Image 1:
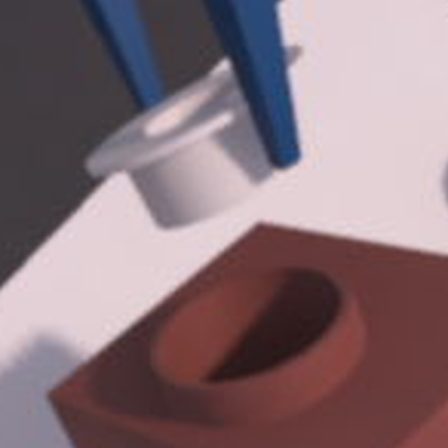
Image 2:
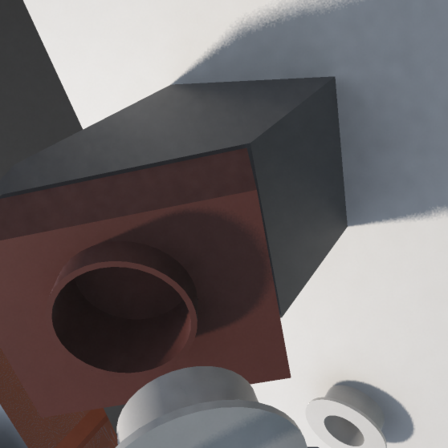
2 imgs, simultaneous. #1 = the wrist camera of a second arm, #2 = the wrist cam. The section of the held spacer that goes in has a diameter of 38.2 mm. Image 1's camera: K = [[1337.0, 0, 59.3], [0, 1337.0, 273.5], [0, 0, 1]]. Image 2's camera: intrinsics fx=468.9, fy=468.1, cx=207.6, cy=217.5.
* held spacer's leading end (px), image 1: (234, 183)
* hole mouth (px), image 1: (248, 322)
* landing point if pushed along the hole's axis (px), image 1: (263, 257)
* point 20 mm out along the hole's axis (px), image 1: (214, 242)
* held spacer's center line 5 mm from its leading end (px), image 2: (192, 435)
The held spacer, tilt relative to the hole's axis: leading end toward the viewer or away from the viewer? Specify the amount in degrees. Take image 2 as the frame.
away, 3 degrees
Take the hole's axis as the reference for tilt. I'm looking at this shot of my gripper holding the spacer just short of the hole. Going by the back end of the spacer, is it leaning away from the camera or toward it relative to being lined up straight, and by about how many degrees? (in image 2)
Toward the camera, 3°
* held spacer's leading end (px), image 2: (189, 419)
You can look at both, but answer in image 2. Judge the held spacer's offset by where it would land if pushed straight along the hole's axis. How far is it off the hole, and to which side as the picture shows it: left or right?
21.5 mm to the right
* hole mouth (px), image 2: (121, 323)
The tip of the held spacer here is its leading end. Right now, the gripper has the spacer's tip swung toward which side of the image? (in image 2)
Left
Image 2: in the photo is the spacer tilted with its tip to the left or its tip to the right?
left
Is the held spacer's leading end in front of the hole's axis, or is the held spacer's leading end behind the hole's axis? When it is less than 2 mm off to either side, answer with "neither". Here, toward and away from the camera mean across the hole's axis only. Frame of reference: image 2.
behind
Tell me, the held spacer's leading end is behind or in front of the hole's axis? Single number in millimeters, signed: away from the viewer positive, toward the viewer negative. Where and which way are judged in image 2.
13.9
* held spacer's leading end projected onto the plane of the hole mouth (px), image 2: (190, 365)
